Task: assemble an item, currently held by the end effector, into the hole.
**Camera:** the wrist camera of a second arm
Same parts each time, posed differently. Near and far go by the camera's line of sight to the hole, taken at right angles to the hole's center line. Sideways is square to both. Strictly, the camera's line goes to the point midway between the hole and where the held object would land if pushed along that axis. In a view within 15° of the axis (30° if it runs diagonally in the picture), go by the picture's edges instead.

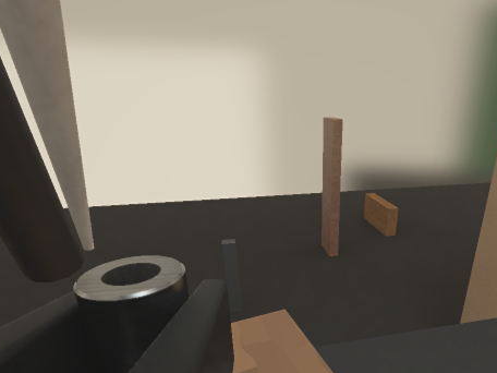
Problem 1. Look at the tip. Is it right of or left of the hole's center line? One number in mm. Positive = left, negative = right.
4
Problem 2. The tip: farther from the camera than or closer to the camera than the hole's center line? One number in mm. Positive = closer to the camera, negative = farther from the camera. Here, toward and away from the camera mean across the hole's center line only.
0
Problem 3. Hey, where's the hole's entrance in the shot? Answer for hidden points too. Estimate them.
[131, 273]
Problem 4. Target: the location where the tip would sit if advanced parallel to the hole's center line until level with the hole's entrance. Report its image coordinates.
[97, 281]

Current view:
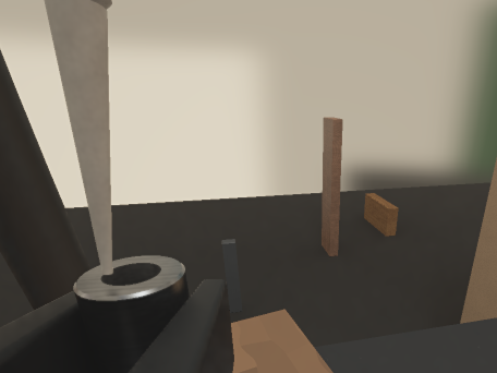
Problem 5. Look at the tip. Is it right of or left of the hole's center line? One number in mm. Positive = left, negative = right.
3
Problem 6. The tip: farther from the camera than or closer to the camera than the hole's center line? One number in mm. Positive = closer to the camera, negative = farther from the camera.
2
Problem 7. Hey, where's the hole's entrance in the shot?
[131, 273]
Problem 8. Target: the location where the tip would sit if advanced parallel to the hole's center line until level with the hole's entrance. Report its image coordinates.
[110, 283]

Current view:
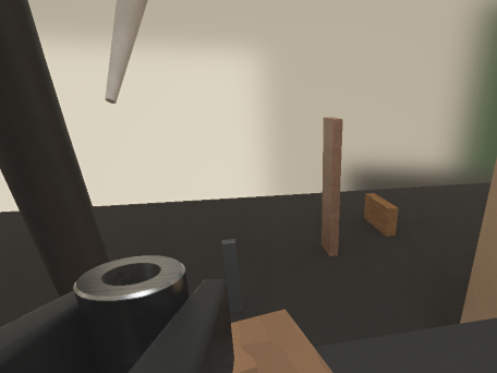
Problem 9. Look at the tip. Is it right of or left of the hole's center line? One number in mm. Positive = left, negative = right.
-2
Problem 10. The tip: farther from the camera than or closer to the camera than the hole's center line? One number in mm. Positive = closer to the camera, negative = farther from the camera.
0
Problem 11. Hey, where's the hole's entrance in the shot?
[131, 273]
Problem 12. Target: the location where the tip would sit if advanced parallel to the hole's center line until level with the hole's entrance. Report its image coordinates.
[144, 270]

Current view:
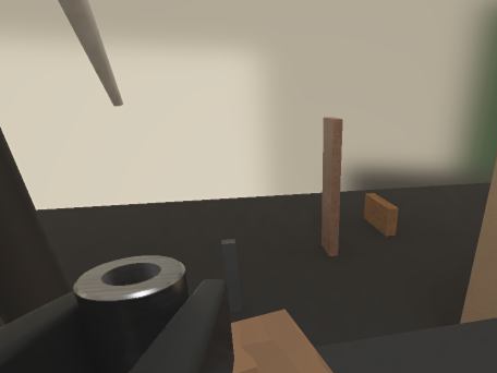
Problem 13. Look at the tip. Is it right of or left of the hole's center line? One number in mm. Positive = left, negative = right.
-3
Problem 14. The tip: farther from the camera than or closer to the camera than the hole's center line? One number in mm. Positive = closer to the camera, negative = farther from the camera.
-1
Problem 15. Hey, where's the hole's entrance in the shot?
[131, 273]
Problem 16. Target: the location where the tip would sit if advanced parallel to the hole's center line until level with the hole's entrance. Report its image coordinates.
[150, 267]

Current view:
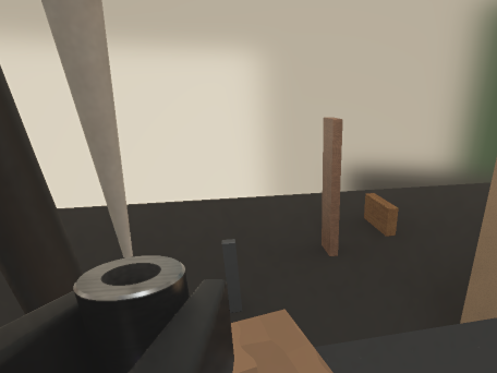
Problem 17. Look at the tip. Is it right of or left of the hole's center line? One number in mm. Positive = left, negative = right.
0
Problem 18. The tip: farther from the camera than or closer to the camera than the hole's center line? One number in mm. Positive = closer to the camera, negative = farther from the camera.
0
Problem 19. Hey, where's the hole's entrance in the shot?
[131, 273]
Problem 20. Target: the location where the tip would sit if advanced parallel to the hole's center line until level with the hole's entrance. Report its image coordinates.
[131, 273]

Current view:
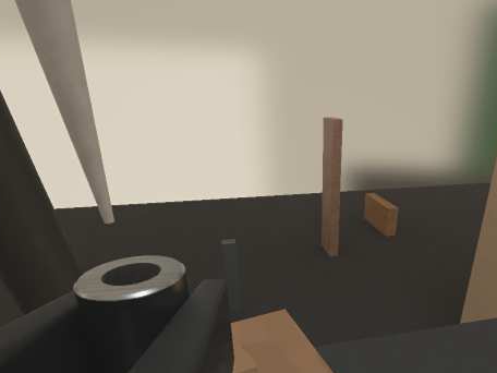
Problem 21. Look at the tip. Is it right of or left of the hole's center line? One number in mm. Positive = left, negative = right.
1
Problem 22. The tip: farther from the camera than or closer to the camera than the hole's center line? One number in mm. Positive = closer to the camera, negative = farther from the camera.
2
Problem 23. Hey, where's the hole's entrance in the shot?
[131, 273]
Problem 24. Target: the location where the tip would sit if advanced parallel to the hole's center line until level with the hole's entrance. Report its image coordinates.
[122, 279]
